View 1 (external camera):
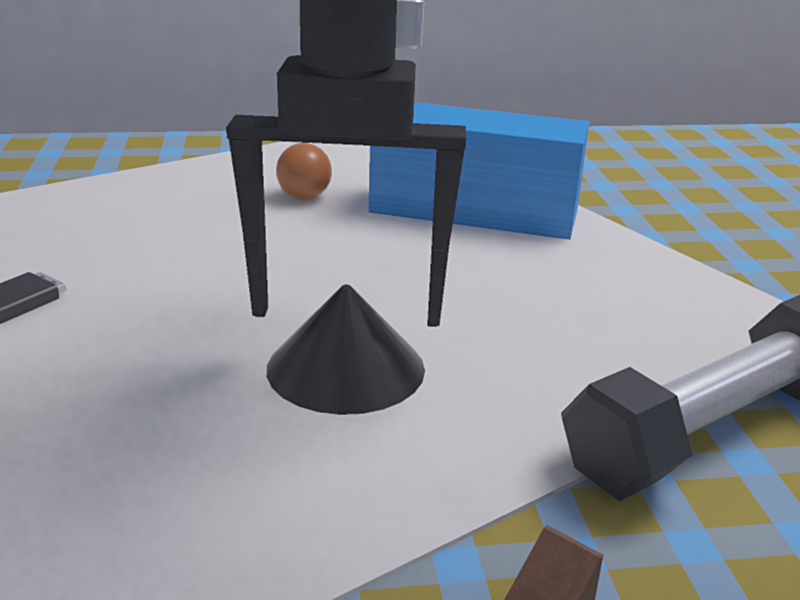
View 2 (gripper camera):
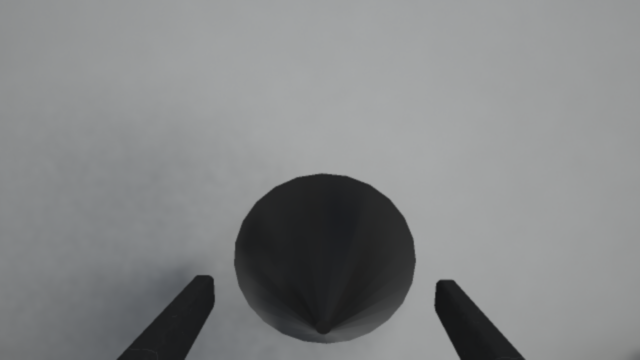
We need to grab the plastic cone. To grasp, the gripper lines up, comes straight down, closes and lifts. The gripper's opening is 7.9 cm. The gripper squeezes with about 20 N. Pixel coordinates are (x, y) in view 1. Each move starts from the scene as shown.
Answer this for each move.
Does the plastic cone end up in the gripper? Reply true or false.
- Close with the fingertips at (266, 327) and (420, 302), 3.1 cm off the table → false
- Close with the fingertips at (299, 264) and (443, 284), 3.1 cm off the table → false
